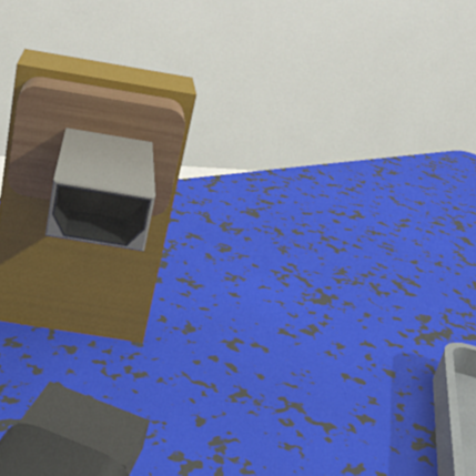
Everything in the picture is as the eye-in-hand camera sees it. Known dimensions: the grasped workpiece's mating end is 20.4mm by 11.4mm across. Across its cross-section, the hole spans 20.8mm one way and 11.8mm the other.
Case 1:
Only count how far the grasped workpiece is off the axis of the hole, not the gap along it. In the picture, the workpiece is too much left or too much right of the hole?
Too much right
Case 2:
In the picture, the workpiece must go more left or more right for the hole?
More left
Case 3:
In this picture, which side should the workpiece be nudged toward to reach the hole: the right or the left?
It should be nudged toward the left.
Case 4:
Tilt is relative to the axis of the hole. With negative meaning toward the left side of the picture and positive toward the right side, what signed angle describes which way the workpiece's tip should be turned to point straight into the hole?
-19°
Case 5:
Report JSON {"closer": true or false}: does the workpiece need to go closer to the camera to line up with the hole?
{"closer": true}
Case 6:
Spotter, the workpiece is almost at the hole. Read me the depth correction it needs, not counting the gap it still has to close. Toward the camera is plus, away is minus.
+21.7 mm
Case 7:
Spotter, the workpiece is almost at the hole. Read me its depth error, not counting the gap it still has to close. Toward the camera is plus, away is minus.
-21.7 mm
